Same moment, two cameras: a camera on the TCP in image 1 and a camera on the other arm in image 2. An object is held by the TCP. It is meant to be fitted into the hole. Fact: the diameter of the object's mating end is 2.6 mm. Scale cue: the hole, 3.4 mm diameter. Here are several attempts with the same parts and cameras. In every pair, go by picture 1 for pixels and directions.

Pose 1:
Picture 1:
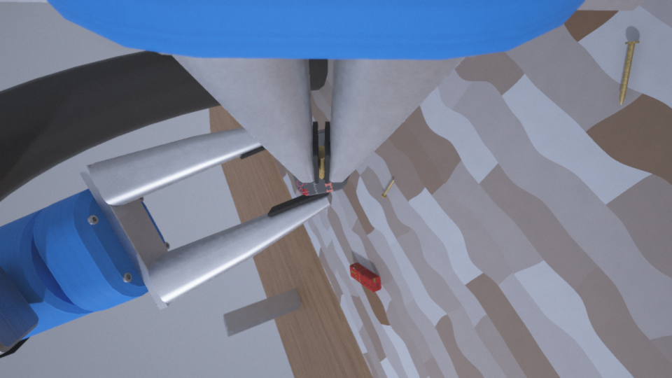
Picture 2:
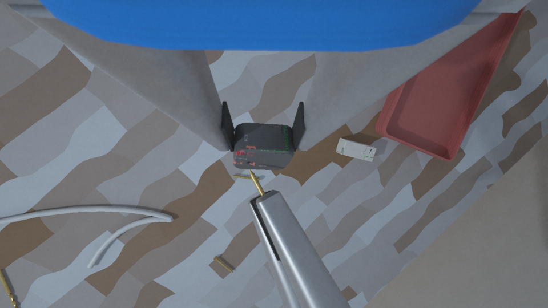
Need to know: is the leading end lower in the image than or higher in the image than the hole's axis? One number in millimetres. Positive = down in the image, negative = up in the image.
0.8
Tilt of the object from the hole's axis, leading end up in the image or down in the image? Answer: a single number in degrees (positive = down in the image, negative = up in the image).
34
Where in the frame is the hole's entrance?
(324, 175)
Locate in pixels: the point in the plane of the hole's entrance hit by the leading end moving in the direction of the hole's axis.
(323, 177)
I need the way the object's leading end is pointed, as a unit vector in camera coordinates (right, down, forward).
[-0.04, 0.33, 0.94]

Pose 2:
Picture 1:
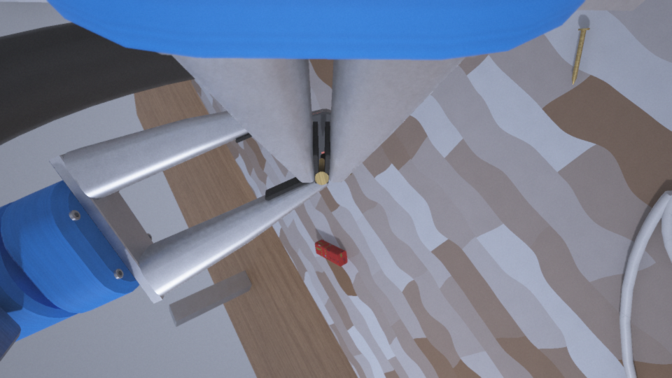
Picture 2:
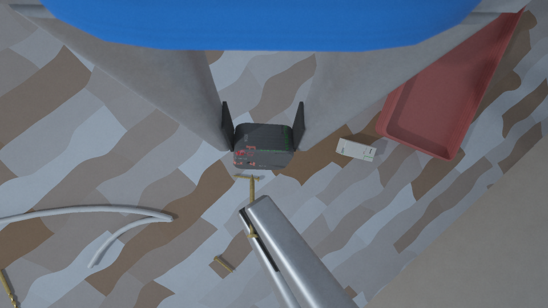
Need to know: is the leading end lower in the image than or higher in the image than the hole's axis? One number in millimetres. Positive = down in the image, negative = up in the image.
-0.6
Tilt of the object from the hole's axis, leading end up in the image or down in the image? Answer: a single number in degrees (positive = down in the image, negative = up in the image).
0
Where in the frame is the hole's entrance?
(323, 156)
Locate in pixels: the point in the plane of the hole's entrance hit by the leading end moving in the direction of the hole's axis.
(321, 155)
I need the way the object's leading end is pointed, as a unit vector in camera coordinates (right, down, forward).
[-0.04, -0.31, 0.95]

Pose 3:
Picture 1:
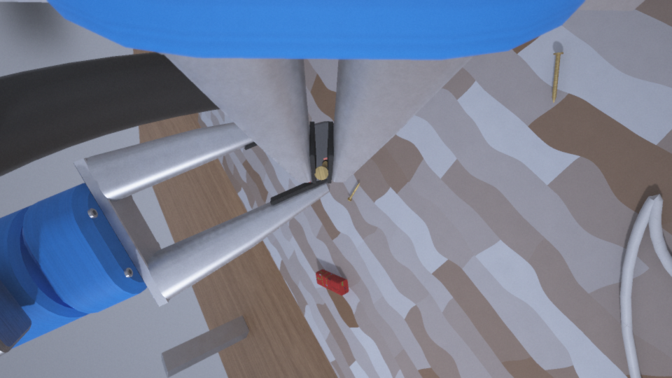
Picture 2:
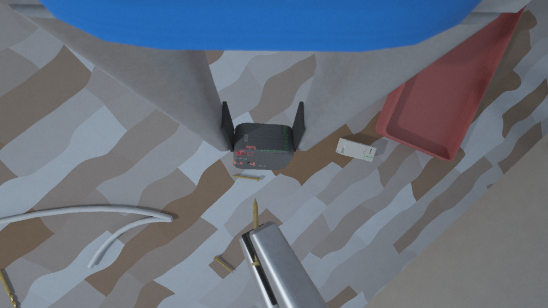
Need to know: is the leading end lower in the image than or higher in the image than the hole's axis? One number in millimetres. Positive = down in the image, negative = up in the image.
-2.6
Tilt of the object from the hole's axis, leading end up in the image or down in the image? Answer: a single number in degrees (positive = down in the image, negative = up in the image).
0
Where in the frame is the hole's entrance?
(325, 162)
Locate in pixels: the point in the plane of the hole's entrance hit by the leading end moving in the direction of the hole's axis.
(325, 158)
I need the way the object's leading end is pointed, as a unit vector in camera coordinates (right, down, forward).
[0.03, -0.19, 0.98]

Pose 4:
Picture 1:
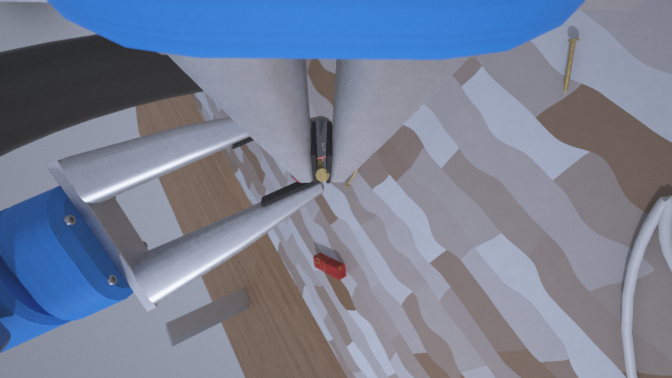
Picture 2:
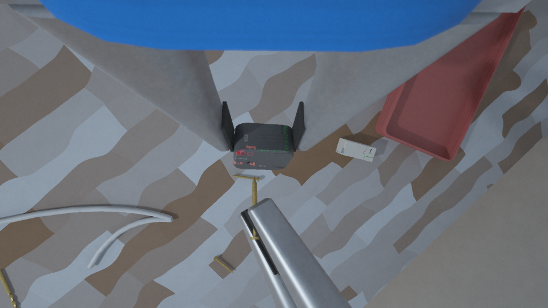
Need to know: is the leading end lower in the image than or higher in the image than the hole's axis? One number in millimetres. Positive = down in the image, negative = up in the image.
-2.3
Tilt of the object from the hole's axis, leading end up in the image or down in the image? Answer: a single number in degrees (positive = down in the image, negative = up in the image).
2
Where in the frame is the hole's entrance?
(319, 162)
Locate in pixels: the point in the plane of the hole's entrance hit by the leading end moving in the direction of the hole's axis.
(319, 158)
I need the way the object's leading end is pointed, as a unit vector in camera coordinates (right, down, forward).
[-0.08, -0.24, 0.97]
